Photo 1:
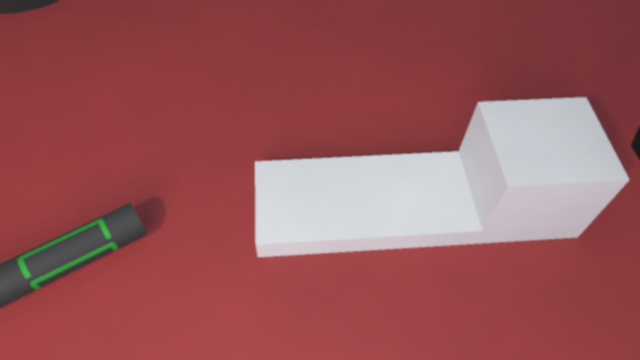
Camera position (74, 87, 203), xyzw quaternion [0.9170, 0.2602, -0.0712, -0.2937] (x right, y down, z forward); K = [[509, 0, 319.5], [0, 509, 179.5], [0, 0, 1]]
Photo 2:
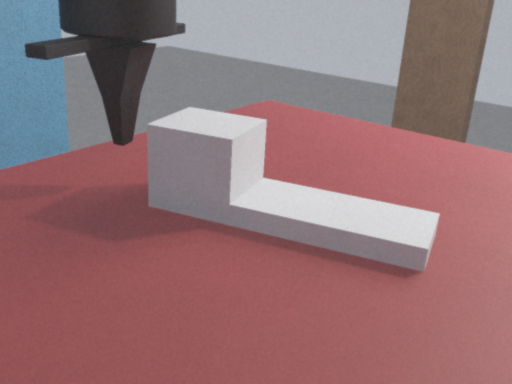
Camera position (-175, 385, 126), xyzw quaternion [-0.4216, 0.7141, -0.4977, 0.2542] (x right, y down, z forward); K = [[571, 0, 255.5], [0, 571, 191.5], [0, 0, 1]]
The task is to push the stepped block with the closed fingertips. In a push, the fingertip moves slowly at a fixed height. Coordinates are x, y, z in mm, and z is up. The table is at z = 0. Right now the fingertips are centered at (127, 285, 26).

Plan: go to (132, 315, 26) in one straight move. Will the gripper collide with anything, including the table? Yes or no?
No
